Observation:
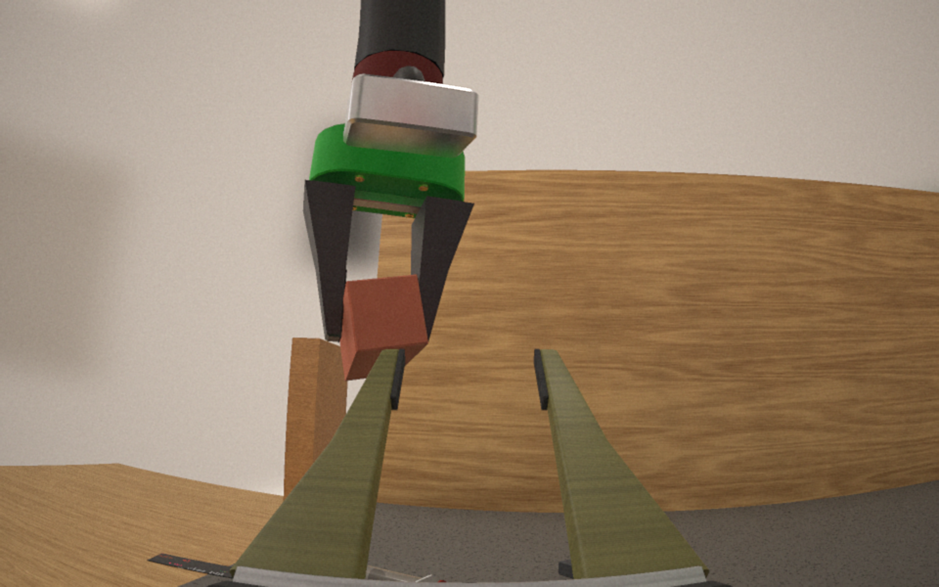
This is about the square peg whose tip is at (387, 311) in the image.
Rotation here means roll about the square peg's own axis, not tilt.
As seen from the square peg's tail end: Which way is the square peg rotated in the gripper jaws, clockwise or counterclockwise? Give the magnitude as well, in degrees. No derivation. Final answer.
clockwise, 11.6 degrees

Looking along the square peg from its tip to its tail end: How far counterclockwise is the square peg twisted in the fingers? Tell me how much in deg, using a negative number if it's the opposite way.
11.6

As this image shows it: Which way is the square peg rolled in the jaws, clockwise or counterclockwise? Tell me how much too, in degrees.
counterclockwise, 11.6 degrees
